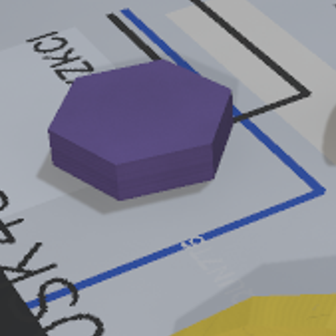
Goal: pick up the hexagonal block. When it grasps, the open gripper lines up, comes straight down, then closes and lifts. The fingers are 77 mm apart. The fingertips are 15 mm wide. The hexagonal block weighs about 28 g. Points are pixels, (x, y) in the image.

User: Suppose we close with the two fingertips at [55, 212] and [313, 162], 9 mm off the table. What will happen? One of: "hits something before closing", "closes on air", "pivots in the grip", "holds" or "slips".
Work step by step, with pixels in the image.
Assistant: Way in: clear.
Between the pads: nothing. They close 4 mm to the side of it.
Answer: closes on air
